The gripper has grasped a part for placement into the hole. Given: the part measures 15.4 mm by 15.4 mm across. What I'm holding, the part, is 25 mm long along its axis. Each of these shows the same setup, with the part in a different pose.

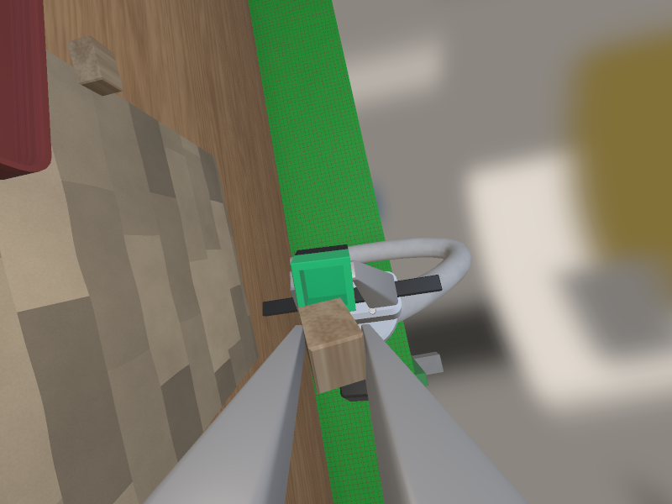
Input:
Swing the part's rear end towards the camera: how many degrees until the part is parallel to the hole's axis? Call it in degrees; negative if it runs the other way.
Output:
-1.8
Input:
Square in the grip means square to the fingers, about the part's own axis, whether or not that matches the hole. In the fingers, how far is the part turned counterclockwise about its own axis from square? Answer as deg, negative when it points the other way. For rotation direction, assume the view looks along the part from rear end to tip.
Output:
+7.8
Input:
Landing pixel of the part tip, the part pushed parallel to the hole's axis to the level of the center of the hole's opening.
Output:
(324, 291)

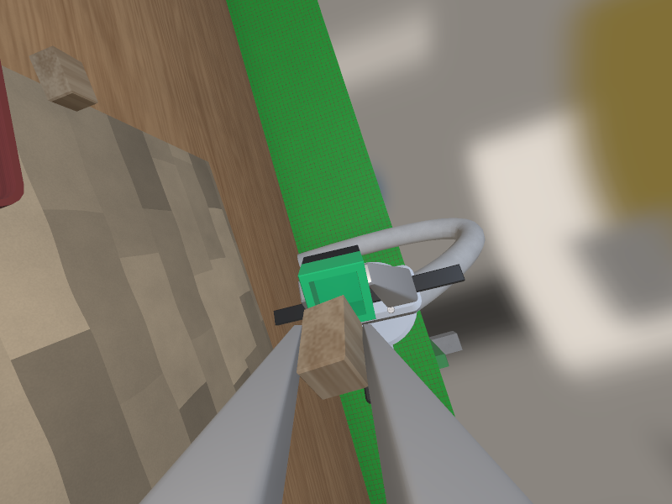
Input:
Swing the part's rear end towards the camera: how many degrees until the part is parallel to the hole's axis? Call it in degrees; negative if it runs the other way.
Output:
+13.9
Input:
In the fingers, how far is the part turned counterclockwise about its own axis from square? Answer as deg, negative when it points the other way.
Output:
+26.9
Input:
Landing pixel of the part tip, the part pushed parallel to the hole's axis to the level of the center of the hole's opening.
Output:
(333, 297)

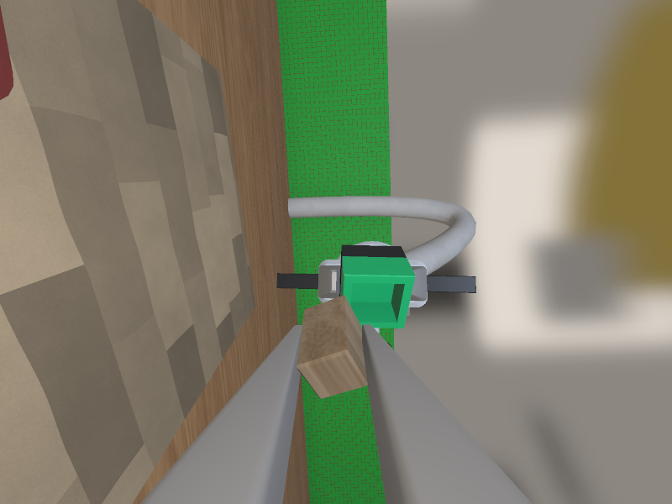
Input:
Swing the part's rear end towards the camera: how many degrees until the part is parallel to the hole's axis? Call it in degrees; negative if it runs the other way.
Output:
-2.5
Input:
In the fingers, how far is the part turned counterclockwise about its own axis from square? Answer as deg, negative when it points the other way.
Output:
+24.2
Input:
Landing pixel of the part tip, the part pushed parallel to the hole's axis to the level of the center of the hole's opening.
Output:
(333, 300)

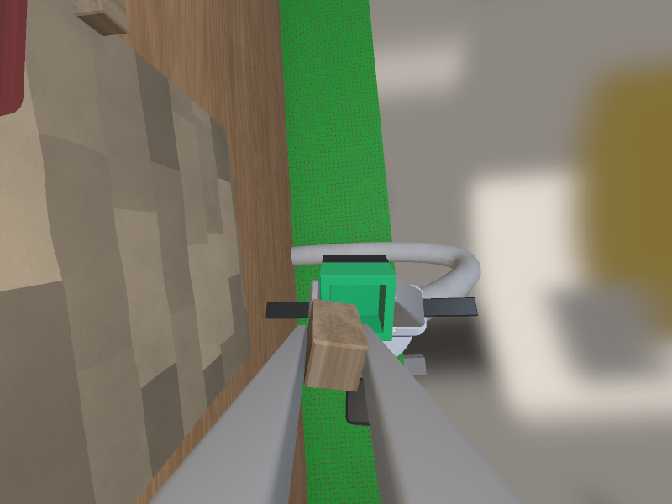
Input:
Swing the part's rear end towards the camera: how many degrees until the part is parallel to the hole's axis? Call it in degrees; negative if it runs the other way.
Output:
-0.2
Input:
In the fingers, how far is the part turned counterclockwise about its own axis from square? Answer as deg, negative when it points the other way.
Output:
-11.5
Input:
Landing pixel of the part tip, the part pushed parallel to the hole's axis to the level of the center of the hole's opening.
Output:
(330, 318)

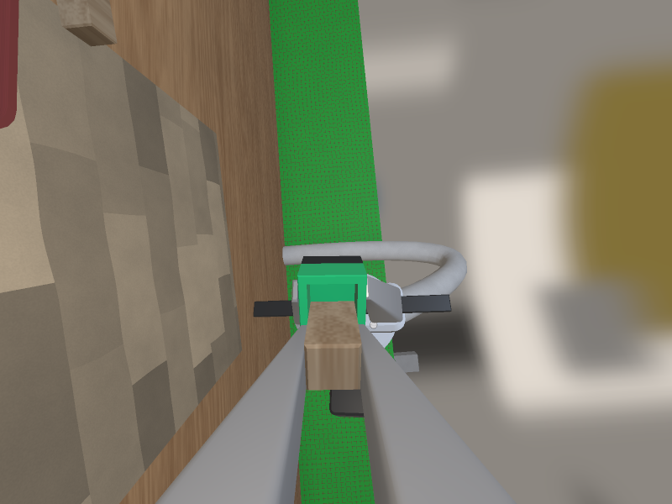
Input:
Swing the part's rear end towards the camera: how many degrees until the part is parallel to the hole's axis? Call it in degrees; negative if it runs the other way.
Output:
0.0
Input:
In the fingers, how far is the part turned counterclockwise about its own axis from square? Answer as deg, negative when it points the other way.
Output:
0.0
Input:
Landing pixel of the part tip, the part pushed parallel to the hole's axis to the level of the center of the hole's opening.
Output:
(332, 306)

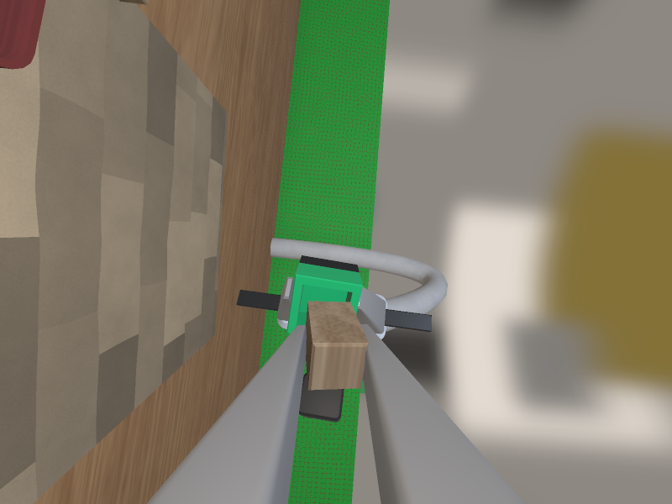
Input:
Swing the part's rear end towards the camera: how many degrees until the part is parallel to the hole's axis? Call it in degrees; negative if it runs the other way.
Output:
-1.0
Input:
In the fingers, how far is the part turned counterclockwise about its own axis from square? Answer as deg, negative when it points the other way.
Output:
-6.4
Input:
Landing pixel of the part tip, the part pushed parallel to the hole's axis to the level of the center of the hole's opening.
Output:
(327, 306)

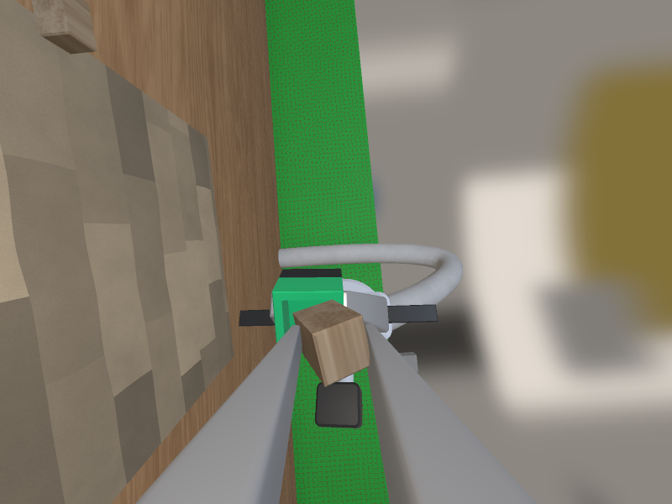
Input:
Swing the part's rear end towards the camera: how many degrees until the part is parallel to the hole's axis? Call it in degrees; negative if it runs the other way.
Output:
-18.8
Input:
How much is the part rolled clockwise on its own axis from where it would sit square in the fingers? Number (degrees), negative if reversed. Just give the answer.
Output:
-13.1
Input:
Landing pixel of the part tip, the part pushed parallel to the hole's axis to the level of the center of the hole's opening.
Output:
(317, 316)

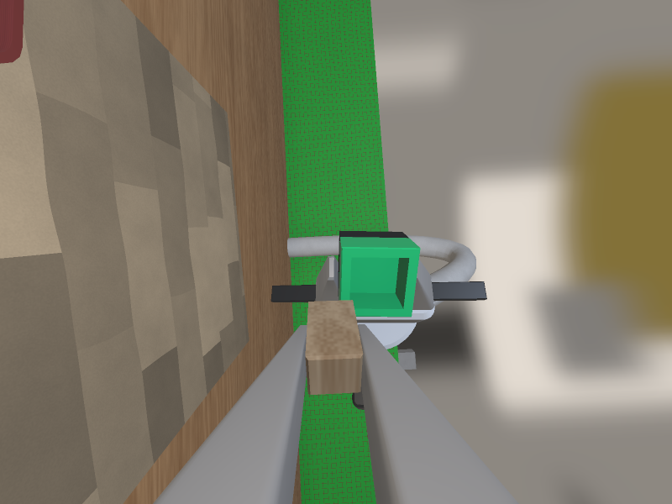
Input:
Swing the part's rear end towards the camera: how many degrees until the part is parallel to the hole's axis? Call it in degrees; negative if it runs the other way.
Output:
+8.3
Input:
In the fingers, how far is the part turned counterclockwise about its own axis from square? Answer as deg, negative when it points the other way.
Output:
-0.2
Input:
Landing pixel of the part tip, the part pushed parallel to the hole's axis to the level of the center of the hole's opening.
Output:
(330, 314)
